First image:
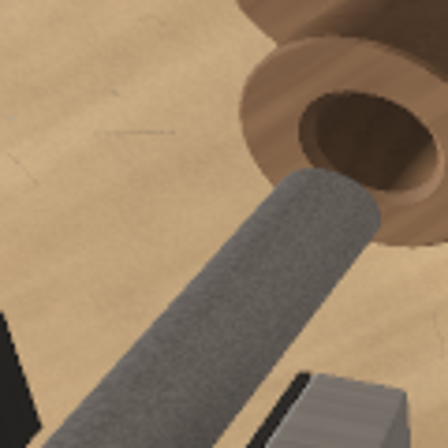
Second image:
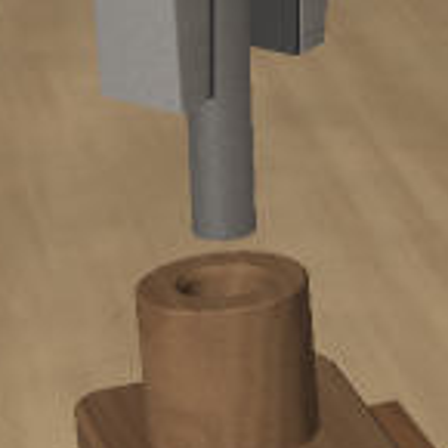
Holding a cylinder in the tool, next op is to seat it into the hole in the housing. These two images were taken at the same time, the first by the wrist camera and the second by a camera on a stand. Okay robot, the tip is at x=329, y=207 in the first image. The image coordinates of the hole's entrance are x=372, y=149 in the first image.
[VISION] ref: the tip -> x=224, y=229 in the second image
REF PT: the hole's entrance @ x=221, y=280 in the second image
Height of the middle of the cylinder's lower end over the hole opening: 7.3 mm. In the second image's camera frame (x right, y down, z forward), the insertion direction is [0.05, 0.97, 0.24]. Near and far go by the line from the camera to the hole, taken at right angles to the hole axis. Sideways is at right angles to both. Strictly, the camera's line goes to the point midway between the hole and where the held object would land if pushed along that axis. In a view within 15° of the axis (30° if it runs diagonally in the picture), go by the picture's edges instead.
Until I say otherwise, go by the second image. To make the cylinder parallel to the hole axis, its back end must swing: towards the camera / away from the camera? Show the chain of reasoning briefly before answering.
Tip at x=224, y=229
30 mm back along its center line: x=215, y=12
If it were straight, that would be at x=204, y=10
The difference has a component of 1.8 px towards the camera
At about 2.08 px/mm, that's 1.8 / 2.08 = 0.9 mm
Its back end leans asin(0.9 / 30) = 2° that way, so its tip points away from the camera
Final answer: Away
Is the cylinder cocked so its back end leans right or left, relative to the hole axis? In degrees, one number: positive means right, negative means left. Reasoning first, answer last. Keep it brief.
Tip at x=224, y=229
30 mm back along its center line: x=215, y=12
If it were straight, that would be at x=204, y=10
The difference has a component of 10.5 px right
At about 7.8 px/mm, that's 10.5 / 7.8 = 1.3 mm
Its back end leans asin(1.3 / 30) = 2° that way, so its tip points left
Final answer: 2
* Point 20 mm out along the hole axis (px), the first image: x=242, y=292
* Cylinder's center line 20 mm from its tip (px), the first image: x=187, y=378
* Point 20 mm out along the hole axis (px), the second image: x=208, y=137
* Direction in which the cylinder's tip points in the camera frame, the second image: [0.00, 0.96, 0.26]
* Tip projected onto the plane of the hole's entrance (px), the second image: x=228, y=281
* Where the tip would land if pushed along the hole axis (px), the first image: x=372, y=159
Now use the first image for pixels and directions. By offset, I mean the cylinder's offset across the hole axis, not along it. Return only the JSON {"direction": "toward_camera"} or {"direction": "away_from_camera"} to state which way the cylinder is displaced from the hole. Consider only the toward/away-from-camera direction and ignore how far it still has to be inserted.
{"direction": "away_from_camera"}
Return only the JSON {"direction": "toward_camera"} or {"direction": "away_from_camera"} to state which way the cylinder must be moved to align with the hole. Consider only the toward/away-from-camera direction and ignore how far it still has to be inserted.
{"direction": "toward_camera"}
